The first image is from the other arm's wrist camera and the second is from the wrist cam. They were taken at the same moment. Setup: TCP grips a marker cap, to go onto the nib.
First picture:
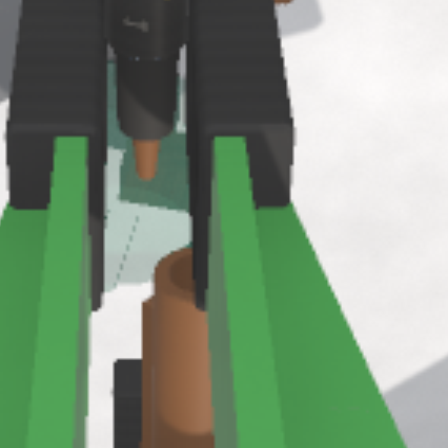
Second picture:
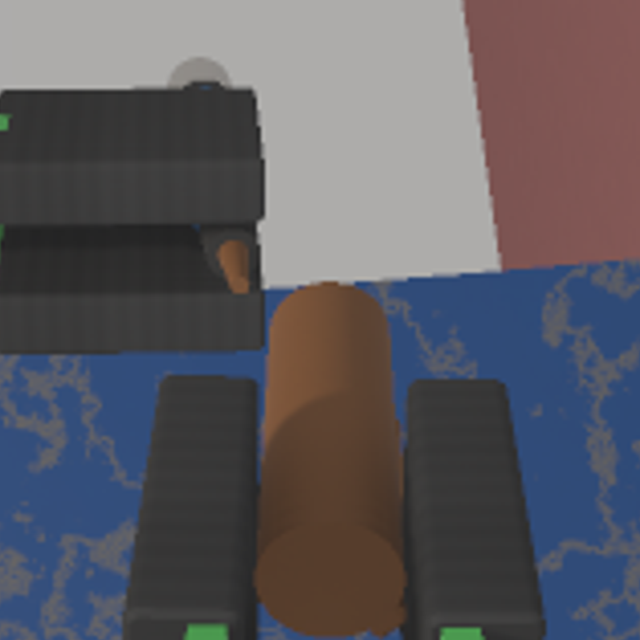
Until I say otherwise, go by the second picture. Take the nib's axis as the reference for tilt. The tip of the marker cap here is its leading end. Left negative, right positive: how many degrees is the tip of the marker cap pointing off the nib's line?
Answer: 8.0°

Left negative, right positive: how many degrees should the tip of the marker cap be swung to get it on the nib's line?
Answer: -8.0°

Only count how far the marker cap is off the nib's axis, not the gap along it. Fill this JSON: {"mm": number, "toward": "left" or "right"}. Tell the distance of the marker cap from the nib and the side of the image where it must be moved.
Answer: {"mm": 8, "toward": "left"}

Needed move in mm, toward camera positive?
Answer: -6 mm
